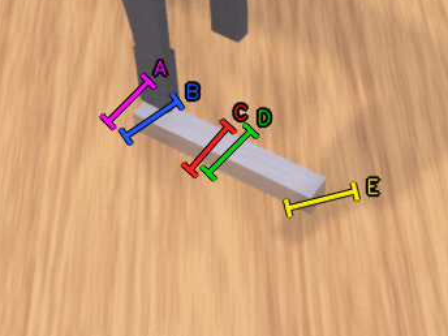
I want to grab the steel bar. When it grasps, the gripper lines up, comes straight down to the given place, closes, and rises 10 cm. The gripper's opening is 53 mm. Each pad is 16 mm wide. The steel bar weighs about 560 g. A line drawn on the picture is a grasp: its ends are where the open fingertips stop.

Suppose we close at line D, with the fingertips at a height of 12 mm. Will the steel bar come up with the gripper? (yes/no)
yes
